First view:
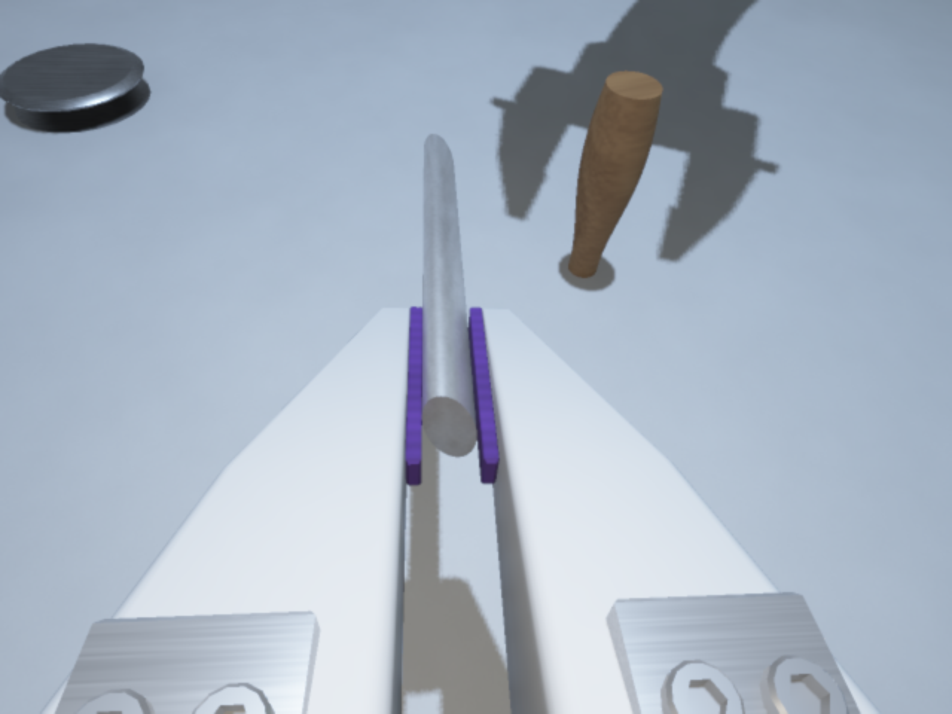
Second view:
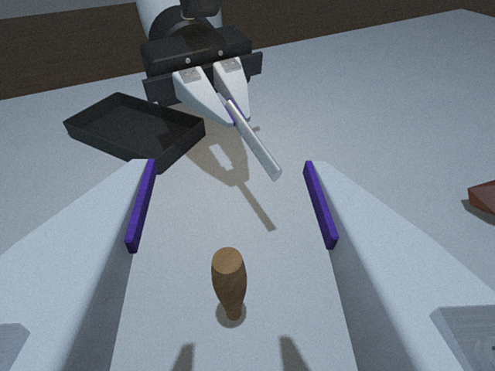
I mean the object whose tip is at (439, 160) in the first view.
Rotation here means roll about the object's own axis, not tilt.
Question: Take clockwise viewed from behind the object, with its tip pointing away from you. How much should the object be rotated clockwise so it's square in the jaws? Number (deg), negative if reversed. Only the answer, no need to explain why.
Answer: 16
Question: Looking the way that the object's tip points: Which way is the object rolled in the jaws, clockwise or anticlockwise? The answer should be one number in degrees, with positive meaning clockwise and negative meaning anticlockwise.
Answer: -16
